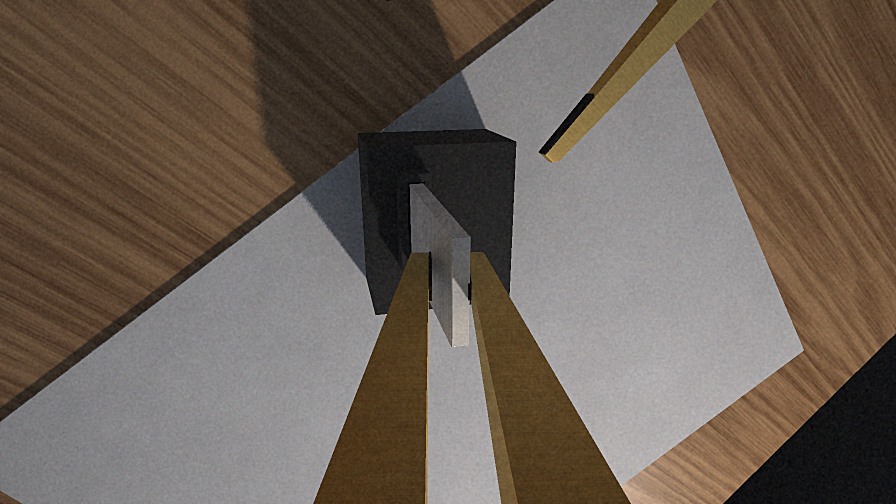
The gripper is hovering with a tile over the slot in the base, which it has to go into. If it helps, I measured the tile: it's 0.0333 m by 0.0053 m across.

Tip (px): (417, 225)
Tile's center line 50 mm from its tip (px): (447, 273)
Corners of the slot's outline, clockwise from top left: (408, 183), (423, 182), (424, 264), (410, 265)
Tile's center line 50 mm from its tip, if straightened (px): (447, 273)
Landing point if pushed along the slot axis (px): (417, 225)
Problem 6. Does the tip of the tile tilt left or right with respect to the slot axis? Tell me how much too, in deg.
0.0°
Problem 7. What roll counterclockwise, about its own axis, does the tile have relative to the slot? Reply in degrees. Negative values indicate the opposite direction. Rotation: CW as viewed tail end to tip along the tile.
0.0
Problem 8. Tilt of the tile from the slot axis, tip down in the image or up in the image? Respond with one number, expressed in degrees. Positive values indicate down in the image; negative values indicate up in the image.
0.0
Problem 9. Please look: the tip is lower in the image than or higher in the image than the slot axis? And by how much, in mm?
0 mm
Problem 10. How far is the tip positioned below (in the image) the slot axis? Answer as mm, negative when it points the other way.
0
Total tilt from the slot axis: 0.0°
